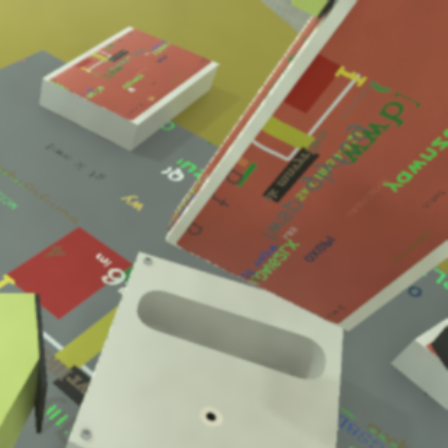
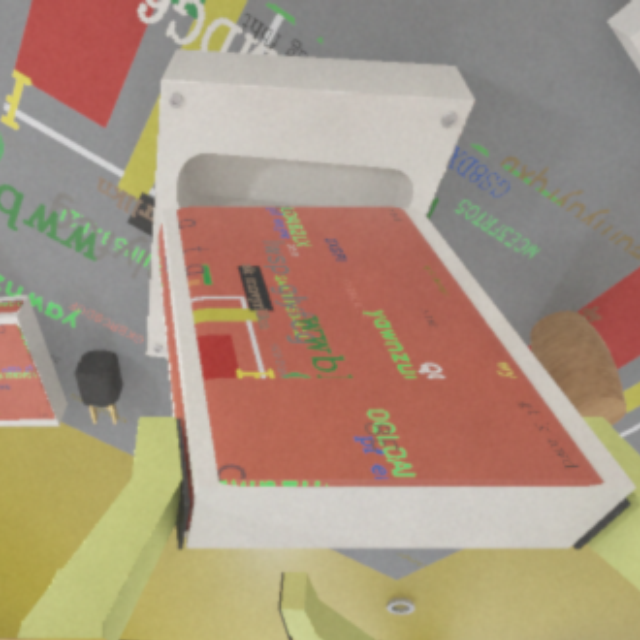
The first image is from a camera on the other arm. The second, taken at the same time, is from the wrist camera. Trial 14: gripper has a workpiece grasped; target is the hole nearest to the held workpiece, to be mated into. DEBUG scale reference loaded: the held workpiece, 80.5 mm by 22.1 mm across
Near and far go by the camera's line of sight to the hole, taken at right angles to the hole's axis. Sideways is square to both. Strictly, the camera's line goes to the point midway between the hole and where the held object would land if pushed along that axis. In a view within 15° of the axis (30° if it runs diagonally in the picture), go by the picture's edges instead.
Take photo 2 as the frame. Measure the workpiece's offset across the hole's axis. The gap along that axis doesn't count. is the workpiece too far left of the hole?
yes

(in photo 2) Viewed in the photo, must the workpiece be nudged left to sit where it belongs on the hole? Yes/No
No

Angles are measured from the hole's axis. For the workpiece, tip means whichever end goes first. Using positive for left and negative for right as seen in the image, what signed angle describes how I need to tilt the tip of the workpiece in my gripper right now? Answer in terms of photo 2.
-12.0°

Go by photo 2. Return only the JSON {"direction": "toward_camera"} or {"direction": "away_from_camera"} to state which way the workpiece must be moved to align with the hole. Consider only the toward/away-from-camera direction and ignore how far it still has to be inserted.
{"direction": "away_from_camera"}
